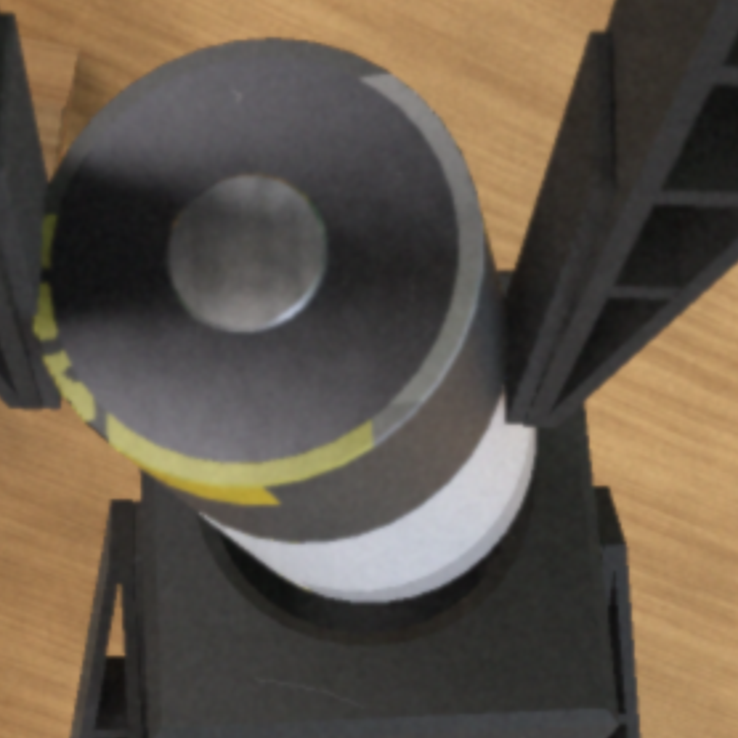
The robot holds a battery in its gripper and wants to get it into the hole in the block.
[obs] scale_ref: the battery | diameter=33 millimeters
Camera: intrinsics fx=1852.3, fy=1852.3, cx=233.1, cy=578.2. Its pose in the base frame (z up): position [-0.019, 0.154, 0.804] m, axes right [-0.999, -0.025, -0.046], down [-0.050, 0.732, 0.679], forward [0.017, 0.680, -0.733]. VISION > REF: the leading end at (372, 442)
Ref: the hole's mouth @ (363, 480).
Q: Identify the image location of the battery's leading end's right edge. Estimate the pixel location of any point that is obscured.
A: (532, 467)

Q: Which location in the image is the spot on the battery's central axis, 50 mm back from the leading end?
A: (278, 301)

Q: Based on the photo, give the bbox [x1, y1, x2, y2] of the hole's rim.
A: [211, 340, 515, 627]

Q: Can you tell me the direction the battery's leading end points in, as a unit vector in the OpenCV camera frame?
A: [0.22, 0.14, 0.97]

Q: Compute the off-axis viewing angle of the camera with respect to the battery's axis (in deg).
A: 15 deg

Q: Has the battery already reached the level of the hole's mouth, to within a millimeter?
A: No

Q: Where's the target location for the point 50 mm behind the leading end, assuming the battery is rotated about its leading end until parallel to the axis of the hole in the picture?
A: (418, 209)

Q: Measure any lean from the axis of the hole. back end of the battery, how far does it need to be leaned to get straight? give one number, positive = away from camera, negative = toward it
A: +10°

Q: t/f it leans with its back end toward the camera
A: true

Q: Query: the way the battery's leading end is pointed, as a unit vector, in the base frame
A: [-0.21, 0.76, -0.62]

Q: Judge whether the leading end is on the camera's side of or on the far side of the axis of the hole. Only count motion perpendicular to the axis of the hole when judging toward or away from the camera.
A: Camera's side

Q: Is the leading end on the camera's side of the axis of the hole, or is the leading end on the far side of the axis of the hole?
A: Camera's side

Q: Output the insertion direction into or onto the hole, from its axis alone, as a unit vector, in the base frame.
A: [0.00, 0.86, -0.51]
